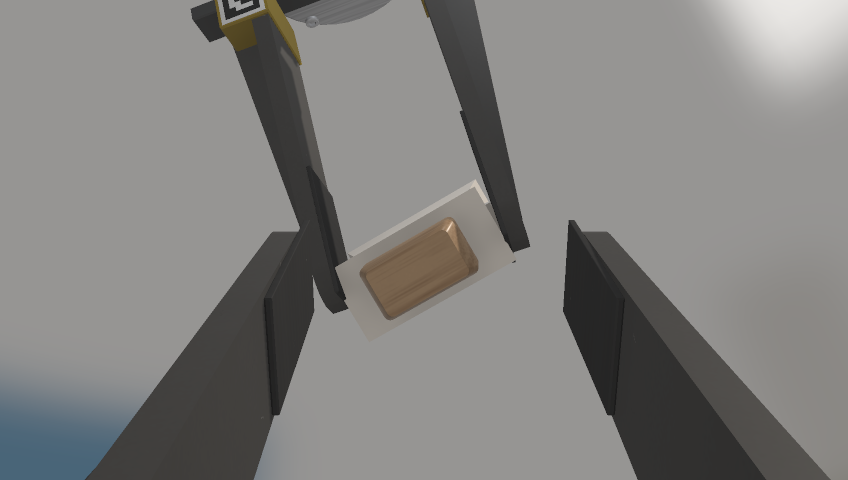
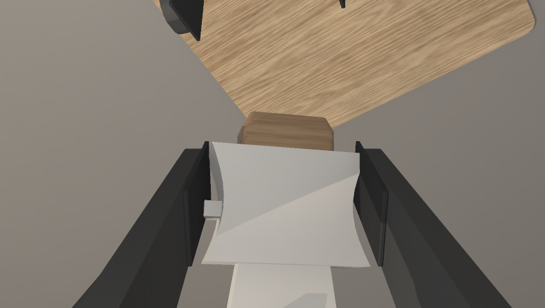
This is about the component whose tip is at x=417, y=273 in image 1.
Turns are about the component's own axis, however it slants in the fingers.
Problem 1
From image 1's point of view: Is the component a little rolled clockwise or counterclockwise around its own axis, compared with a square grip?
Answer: counterclockwise
